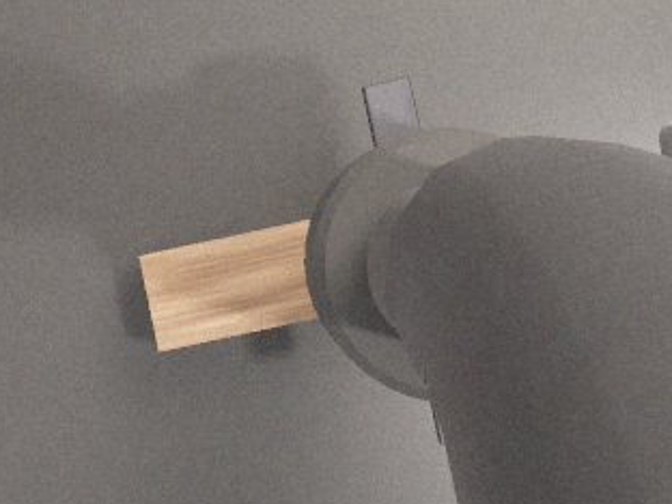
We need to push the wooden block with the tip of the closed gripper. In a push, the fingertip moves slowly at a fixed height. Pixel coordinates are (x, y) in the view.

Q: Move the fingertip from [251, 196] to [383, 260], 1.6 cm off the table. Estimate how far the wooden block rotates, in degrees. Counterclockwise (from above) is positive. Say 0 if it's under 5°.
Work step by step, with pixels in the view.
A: In the view, it goes mostly right.
The center of mass is at [247, 281].
The push's line passes above the center of mass.
Pushing right, above the center of mass, turns it clockwise.
Answer: -22
